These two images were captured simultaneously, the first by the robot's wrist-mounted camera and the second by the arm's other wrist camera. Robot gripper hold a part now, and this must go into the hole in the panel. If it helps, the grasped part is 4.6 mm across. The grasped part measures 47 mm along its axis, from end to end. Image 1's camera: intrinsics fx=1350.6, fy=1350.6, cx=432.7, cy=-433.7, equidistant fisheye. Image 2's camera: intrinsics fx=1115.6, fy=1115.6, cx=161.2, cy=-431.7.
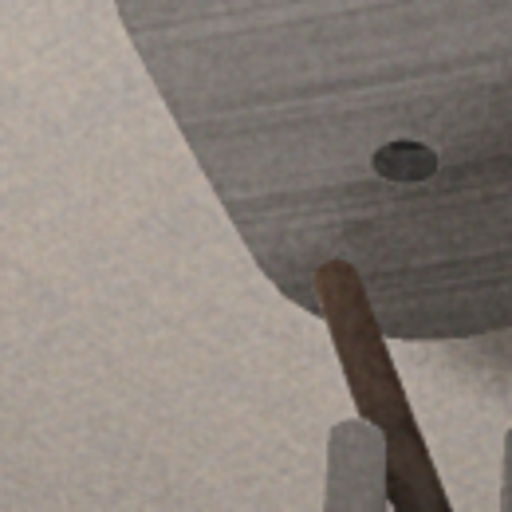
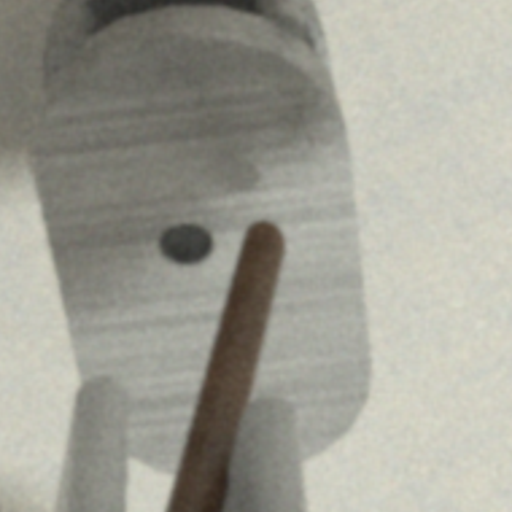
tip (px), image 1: (330, 265)
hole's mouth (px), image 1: (405, 164)
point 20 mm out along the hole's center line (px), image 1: (397, 327)
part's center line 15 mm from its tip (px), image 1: (373, 382)
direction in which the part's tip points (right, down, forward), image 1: [-0.31, -0.33, 0.89]
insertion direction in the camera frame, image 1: [0.02, -0.36, 0.93]
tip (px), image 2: (268, 227)
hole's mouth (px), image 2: (186, 245)
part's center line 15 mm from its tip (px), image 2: (235, 356)
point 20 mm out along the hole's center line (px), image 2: (195, 431)
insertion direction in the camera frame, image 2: [-0.02, -0.33, 0.94]
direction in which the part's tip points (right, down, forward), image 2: [0.30, -0.27, 0.91]
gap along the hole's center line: 0.0051 m
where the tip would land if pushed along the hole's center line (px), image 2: (263, 186)
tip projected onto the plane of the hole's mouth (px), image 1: (334, 227)
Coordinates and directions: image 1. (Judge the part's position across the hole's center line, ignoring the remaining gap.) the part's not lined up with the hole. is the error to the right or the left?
to the left
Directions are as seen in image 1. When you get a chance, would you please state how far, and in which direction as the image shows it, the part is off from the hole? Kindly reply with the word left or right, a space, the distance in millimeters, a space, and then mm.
left 6.4 mm
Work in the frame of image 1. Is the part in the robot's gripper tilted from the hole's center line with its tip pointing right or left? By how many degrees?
19° left
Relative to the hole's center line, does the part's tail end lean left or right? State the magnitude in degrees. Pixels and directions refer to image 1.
19° right
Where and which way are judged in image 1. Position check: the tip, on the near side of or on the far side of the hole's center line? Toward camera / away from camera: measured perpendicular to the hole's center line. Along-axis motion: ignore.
far side
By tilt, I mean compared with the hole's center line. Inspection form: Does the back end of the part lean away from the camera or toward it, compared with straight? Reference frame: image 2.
The back end leans 4° toward the camera.
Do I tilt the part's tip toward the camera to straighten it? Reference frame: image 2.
Yes.
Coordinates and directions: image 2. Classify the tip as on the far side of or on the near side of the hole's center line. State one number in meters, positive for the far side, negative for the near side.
-0.0078
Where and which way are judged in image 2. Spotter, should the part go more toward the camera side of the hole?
No
